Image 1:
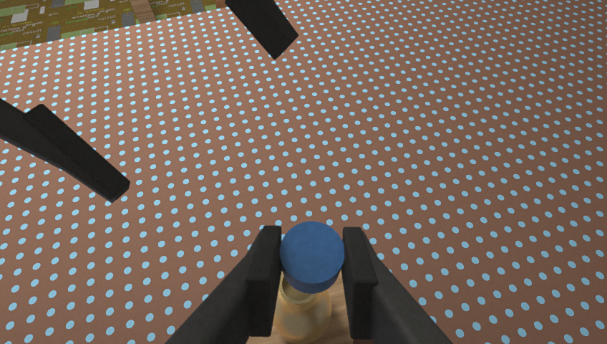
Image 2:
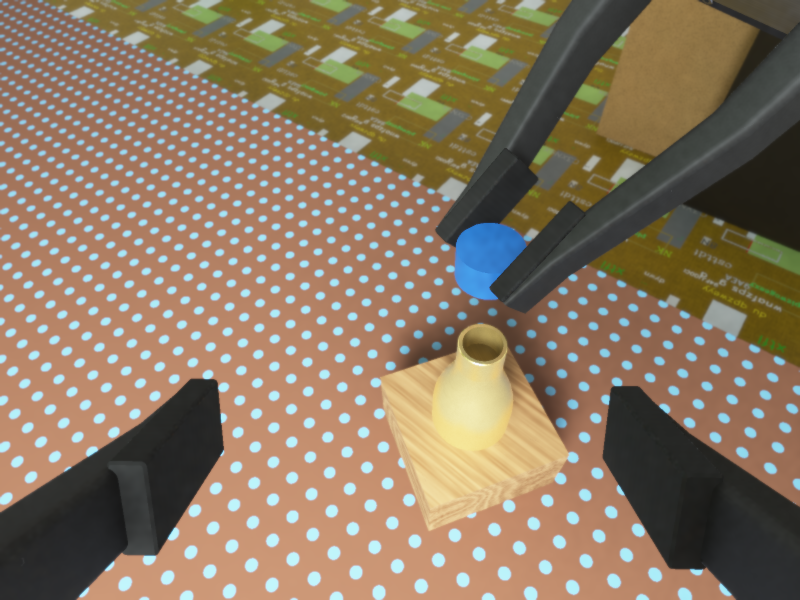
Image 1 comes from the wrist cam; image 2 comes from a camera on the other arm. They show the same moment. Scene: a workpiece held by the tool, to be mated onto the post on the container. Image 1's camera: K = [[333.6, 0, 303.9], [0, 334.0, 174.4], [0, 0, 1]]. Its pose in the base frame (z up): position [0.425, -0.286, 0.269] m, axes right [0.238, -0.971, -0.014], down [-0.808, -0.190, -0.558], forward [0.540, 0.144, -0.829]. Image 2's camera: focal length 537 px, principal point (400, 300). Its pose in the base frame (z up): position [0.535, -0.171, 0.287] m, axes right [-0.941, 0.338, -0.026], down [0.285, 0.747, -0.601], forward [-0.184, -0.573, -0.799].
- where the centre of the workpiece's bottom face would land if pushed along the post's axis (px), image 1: (310, 288)
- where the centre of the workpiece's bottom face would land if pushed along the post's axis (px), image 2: (478, 330)
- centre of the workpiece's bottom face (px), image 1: (311, 263)
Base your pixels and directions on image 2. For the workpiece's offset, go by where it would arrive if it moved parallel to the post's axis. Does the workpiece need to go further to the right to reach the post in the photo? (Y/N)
Y
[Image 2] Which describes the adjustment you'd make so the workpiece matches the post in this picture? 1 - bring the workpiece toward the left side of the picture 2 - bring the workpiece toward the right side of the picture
2
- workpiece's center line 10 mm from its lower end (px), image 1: (311, 254)
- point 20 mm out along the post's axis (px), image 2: (488, 314)
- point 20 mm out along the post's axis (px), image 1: (297, 270)
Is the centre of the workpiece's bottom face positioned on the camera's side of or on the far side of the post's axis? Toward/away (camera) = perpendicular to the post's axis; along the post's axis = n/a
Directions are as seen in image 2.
far side
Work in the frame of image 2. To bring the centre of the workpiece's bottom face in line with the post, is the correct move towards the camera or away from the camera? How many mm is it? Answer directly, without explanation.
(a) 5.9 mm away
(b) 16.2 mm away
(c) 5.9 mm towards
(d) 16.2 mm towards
c
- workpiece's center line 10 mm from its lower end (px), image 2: (490, 254)
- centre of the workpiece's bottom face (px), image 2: (487, 274)
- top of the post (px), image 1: (298, 283)
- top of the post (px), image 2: (482, 343)
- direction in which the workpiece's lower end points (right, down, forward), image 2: [0.04, 0.62, 0.78]
